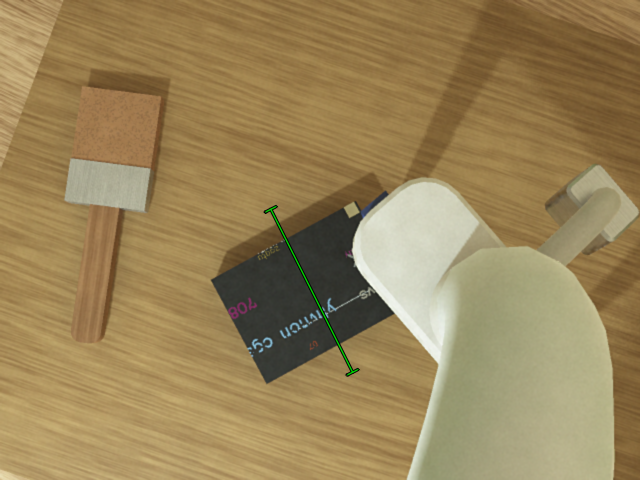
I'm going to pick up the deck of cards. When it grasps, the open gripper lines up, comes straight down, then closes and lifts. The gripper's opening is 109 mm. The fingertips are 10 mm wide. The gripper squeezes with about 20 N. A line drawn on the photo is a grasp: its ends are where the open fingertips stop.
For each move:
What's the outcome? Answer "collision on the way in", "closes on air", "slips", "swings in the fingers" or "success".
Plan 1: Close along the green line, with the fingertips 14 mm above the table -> success
